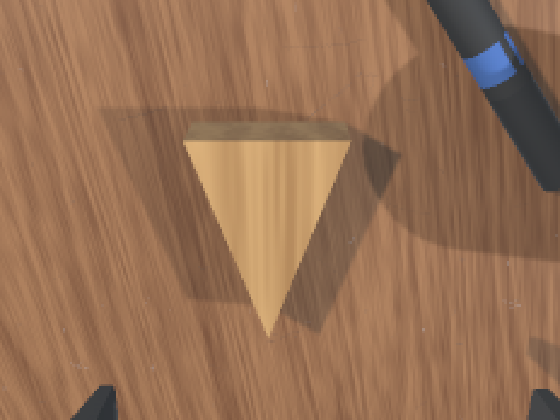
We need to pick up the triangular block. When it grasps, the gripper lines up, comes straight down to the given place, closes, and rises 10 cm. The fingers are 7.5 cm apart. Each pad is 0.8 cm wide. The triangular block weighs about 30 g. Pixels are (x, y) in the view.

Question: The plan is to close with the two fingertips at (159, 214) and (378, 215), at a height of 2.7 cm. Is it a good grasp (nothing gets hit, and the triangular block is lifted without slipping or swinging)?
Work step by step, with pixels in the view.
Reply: Way in: clear.
Between the pads: nothing. They close 0.3 cm short of it.
Answer: No
